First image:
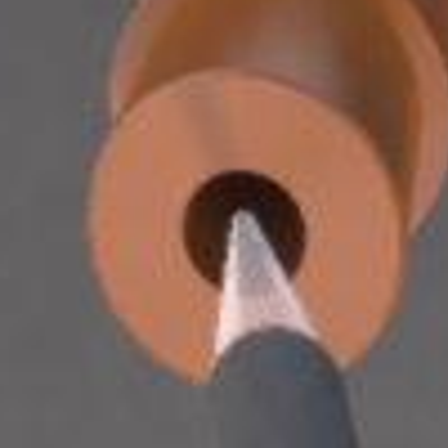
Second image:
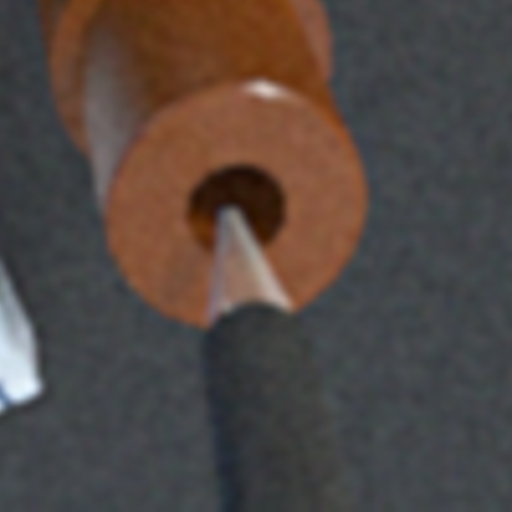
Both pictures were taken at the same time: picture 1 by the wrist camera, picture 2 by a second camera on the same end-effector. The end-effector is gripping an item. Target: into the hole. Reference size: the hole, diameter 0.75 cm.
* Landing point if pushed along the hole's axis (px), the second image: (228, 215)
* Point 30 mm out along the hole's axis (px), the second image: (326, 507)
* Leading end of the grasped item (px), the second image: (229, 218)
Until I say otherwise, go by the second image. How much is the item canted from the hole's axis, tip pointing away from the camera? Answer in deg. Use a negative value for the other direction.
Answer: 10.8
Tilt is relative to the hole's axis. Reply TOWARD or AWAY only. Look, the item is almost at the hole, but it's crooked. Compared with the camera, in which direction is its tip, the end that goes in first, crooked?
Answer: AWAY
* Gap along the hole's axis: 0.3 mm
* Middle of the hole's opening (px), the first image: (244, 233)
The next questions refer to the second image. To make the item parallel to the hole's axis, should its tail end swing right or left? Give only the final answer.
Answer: Right
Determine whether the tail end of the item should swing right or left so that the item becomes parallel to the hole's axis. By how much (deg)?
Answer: Right, 2.1°
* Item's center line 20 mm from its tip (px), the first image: (273, 389)
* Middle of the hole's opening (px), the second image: (236, 210)
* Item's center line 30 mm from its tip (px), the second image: (272, 433)
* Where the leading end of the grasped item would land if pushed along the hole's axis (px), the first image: (244, 221)
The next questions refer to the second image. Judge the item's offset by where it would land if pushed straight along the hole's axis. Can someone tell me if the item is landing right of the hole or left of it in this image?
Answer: It's landing left of it.
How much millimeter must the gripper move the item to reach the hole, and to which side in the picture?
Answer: 0.7 mm to the right
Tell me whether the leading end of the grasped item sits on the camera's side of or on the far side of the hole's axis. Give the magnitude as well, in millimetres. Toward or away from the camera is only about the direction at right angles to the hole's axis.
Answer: Far side, 0.2 mm
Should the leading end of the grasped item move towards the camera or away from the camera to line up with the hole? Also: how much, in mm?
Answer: Towards, 0.2 mm
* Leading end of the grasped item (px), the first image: (243, 223)
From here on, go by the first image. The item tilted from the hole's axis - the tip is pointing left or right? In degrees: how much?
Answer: Left, 10.8°
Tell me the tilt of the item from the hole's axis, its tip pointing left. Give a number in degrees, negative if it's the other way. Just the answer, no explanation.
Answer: 10.8
